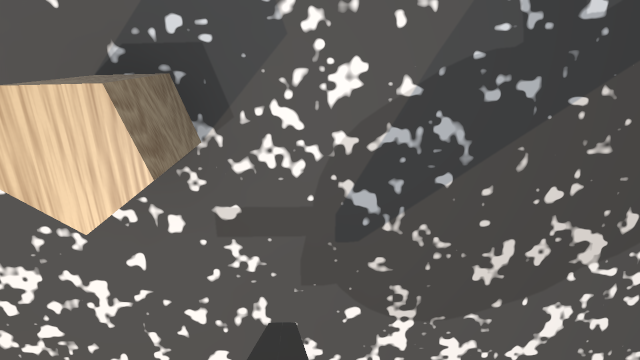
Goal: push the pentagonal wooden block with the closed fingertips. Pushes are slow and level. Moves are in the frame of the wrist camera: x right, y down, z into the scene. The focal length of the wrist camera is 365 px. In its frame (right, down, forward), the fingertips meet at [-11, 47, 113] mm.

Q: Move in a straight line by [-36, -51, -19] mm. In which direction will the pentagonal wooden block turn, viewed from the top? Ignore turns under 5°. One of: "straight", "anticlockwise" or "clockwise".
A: anticlockwise

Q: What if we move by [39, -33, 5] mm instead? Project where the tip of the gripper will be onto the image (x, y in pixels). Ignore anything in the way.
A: [405, 224]

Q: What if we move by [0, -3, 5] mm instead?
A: [284, 318]

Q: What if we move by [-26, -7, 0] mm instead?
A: [198, 310]

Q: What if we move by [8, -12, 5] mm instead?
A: [309, 288]

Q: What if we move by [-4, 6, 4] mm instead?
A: [272, 347]
